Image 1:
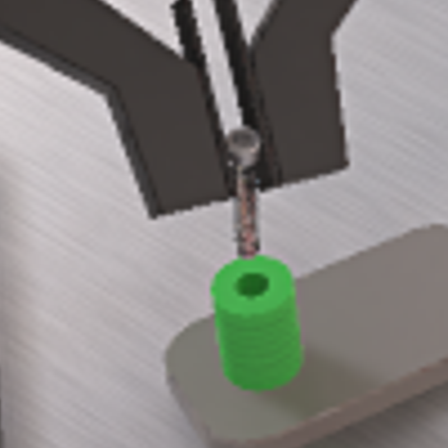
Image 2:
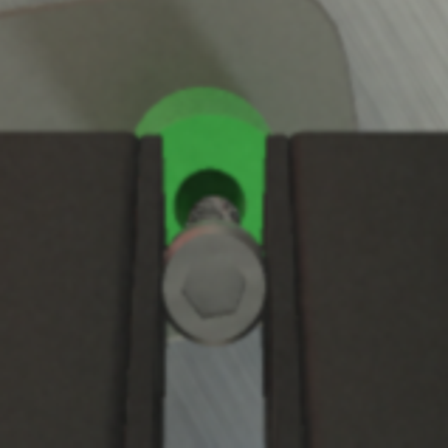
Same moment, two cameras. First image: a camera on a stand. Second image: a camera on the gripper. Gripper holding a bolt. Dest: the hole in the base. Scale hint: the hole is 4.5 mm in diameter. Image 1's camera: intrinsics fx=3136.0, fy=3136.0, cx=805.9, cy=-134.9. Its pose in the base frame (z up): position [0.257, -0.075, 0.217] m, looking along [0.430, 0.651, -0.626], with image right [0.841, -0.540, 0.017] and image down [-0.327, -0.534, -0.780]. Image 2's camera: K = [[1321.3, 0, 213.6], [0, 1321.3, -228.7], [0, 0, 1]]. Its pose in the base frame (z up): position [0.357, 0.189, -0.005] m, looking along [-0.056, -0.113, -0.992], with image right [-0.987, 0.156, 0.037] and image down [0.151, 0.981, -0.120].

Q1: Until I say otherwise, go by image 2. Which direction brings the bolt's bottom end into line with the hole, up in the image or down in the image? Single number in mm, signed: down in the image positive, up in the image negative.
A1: 0.4

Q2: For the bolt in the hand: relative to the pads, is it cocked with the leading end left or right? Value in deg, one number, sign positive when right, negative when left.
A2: 0

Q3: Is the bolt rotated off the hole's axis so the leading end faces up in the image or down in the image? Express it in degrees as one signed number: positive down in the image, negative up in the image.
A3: 6

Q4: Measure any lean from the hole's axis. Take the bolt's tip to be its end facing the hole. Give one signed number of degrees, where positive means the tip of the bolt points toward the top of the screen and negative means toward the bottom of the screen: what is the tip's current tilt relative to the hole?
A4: -6
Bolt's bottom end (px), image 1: (248,251)
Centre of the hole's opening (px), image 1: (252,284)
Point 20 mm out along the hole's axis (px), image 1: (237,176)
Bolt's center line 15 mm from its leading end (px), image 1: (244,176)
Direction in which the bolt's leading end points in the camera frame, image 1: [-0.09, 0.73, 0.68]
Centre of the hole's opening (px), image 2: (209,205)
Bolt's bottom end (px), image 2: (214,223)
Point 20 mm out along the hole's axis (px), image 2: (224,294)
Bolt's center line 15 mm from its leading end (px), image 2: (214,261)
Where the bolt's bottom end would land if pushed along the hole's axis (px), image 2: (210,199)
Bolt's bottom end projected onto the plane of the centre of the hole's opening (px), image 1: (252,286)
